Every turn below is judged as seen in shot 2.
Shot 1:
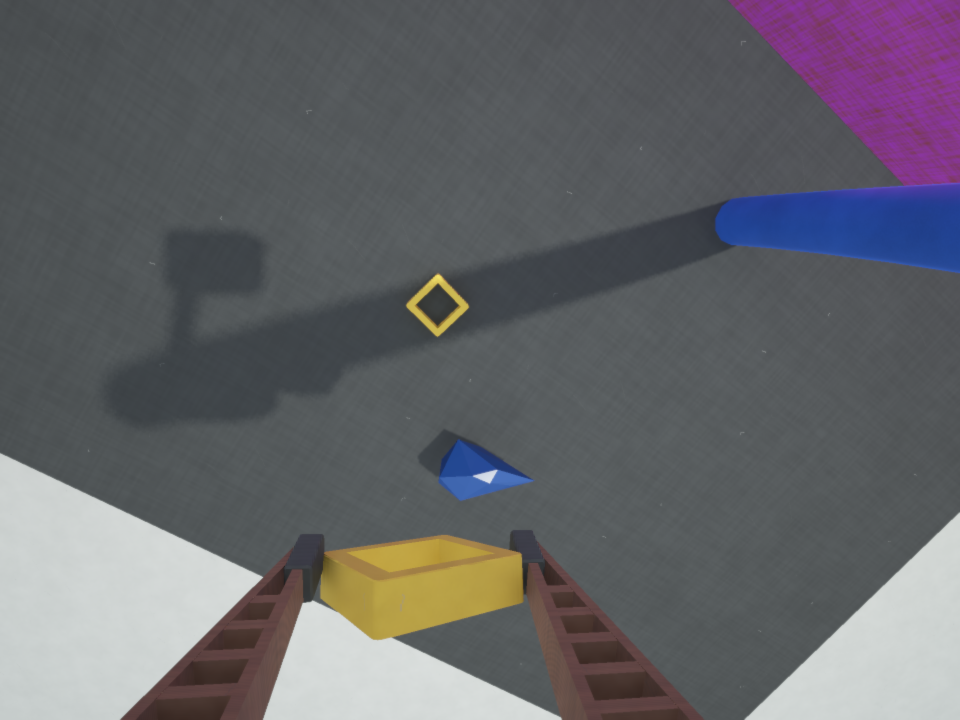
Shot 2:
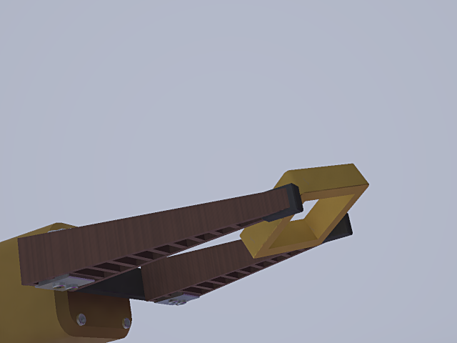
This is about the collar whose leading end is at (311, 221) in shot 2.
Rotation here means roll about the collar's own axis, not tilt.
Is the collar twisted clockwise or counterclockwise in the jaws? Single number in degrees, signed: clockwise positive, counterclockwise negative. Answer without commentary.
-27
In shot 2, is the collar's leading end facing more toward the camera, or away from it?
Toward
